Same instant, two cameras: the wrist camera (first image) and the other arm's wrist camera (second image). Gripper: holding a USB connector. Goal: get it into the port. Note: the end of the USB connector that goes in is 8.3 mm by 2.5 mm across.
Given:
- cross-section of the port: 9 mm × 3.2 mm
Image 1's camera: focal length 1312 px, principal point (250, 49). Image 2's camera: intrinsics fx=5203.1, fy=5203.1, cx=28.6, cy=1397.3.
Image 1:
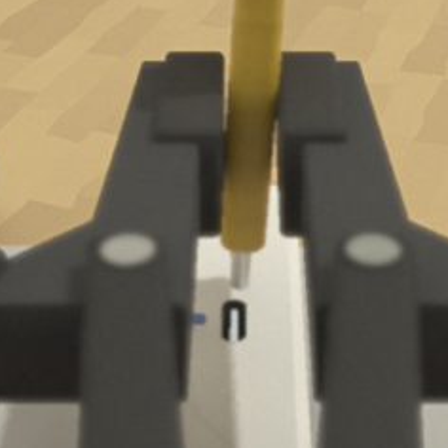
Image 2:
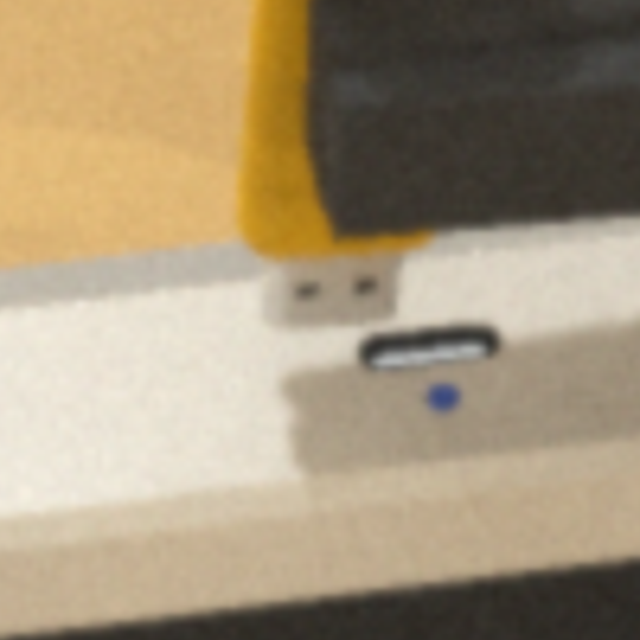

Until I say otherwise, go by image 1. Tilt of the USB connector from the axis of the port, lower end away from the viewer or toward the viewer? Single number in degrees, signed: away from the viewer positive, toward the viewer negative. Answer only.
4
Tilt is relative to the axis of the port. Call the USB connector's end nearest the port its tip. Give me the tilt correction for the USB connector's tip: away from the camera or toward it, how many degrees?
Toward the camera, 4°
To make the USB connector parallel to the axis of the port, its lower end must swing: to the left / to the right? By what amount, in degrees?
3° right
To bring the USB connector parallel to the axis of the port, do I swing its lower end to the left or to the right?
right
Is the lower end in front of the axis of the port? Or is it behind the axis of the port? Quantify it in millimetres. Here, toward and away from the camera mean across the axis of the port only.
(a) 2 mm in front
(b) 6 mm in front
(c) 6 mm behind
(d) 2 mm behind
c
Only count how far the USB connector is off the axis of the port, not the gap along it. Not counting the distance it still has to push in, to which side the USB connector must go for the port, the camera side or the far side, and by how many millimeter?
To the camera side, 6 mm.
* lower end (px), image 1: (239, 271)
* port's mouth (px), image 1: (234, 320)
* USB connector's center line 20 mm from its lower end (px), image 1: (249, 136)
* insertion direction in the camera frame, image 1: [0.00, 0.92, 0.40]
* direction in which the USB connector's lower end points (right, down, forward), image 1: [-0.06, 0.89, 0.45]
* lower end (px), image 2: (328, 316)
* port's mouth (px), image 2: (429, 346)
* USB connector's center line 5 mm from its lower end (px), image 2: (335, 252)
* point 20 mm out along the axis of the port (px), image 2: (445, 101)
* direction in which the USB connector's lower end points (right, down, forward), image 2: [-0.03, 0.59, 0.80]
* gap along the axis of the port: 3 mm
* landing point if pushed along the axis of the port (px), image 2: (327, 351)
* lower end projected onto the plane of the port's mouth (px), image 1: (239, 291)
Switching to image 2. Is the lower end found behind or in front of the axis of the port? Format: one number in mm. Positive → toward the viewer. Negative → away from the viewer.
1
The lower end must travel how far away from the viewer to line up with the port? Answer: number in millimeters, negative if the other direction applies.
1
